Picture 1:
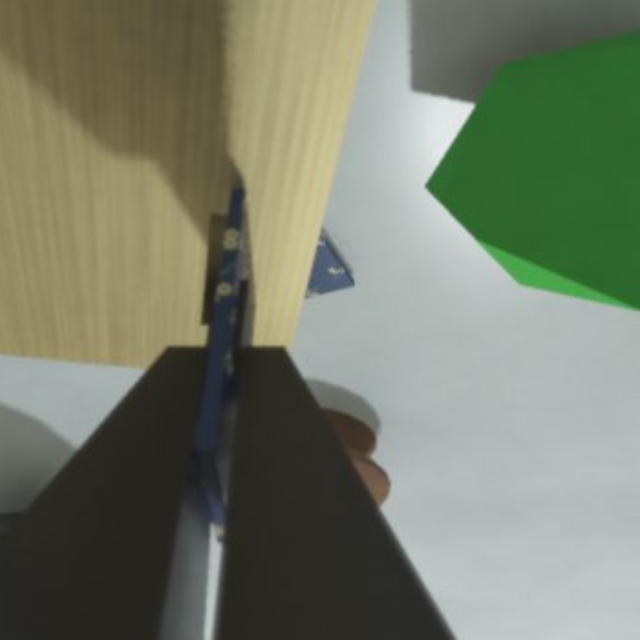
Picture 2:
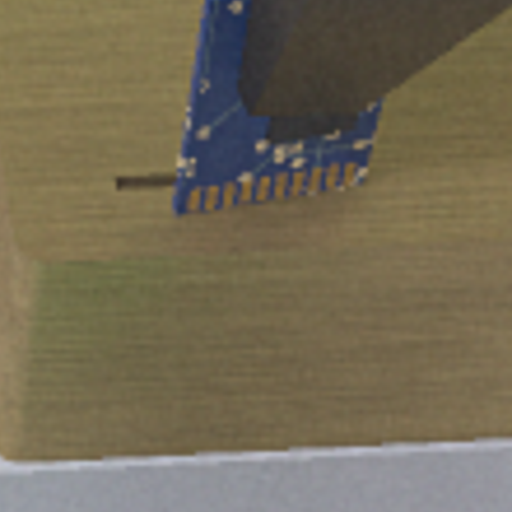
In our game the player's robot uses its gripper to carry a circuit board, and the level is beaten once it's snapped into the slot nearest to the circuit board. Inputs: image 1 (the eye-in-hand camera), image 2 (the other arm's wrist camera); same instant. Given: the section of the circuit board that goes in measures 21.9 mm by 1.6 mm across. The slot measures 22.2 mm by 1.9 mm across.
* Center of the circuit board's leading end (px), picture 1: (245, 251)
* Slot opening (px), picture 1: (212, 274)
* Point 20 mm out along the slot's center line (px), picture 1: (196, 419)
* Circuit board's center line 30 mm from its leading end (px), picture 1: (217, 489)
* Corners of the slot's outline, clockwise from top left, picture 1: (210, 213), (227, 215), (215, 326), (200, 325)
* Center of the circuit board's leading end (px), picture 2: (267, 196)
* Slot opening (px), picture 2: (213, 178)
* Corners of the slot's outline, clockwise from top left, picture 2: (114, 177), (309, 167), (313, 179), (117, 189)
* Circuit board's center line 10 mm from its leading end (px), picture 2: (280, 131)
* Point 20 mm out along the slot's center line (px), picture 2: (240, 47)
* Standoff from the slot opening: 0.3 mm
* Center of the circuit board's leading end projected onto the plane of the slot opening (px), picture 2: (266, 198)
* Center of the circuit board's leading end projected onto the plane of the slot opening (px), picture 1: (245, 249)
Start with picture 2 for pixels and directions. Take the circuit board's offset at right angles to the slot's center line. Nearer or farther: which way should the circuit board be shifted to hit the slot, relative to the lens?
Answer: Farther
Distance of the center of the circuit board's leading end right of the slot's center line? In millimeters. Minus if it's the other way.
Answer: 6.2
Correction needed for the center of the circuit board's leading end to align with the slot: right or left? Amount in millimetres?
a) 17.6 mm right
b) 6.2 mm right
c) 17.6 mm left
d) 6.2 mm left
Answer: d
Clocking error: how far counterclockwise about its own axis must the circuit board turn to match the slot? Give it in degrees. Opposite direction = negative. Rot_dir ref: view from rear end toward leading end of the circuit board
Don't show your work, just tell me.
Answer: -9
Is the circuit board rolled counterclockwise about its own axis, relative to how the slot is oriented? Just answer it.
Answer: Yes
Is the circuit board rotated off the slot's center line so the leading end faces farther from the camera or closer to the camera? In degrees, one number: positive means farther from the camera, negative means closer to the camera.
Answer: -1
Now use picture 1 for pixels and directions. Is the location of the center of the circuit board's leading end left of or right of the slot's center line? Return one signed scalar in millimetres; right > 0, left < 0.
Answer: 3.5
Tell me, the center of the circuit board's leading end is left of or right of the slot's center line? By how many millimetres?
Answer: Right, 3.5 mm
